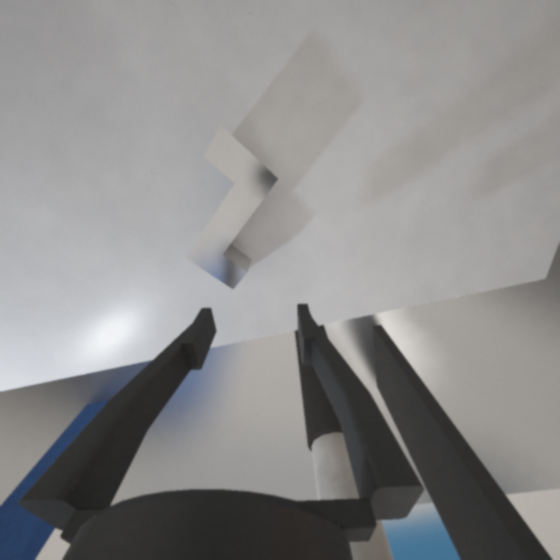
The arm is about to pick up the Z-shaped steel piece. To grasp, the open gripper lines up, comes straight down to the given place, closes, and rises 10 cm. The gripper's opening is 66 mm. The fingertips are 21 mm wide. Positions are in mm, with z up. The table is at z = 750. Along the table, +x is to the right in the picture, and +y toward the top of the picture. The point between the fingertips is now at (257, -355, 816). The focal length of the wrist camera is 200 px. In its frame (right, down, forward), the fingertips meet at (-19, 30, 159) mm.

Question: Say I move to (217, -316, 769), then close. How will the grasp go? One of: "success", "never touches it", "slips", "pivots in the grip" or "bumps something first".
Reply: success

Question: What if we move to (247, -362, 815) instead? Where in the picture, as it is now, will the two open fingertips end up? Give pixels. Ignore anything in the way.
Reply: (203, 326) and (284, 323)
